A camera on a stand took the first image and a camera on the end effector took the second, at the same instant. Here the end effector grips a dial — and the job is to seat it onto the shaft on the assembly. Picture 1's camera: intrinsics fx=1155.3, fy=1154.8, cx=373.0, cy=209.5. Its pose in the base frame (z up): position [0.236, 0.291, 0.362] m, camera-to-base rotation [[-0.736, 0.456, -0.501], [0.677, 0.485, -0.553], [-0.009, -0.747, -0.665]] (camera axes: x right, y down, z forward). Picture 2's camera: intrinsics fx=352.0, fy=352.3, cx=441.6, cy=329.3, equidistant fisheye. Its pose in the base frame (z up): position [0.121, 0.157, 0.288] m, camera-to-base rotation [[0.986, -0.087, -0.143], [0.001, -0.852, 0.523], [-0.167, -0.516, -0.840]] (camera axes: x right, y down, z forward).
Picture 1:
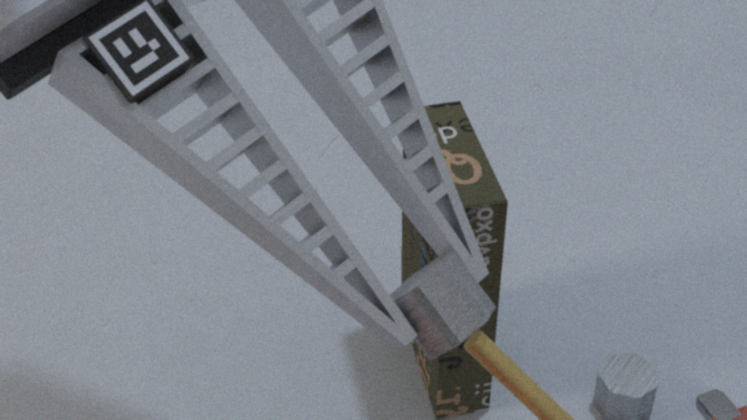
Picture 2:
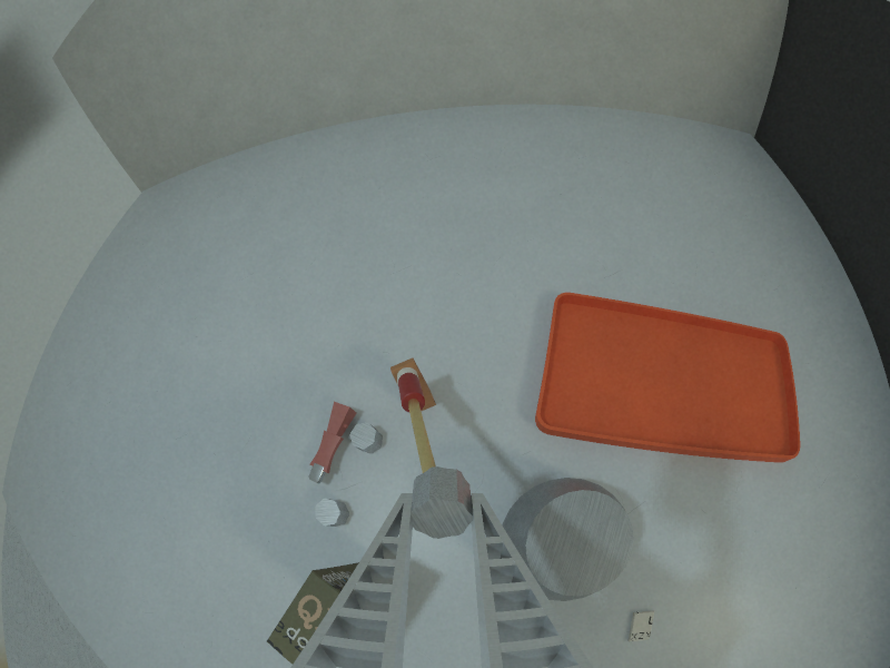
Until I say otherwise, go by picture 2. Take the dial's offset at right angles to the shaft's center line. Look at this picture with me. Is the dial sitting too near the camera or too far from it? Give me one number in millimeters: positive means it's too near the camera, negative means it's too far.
+3.3 mm

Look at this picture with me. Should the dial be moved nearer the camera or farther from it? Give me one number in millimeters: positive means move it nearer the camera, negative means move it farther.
-3.3 mm

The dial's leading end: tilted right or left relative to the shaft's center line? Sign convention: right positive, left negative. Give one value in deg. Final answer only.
10

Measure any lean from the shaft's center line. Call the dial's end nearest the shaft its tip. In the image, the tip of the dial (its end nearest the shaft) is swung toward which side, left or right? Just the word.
right
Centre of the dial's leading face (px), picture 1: (460, 332)
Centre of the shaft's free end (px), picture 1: (472, 339)
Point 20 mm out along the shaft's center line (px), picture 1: (412, 282)
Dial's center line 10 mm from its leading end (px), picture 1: (435, 298)
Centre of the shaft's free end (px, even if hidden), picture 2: (433, 487)
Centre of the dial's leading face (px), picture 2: (441, 486)
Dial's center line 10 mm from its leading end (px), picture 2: (441, 506)
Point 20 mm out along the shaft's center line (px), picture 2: (443, 525)
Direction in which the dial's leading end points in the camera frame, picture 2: [0.00, -0.30, 0.96]
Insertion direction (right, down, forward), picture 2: [-0.18, -0.28, 0.94]
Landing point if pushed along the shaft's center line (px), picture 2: (439, 479)
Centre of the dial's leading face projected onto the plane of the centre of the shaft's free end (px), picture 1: (474, 344)

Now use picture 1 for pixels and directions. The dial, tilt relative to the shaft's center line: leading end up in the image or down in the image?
Down

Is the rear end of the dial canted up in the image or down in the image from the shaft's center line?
Up
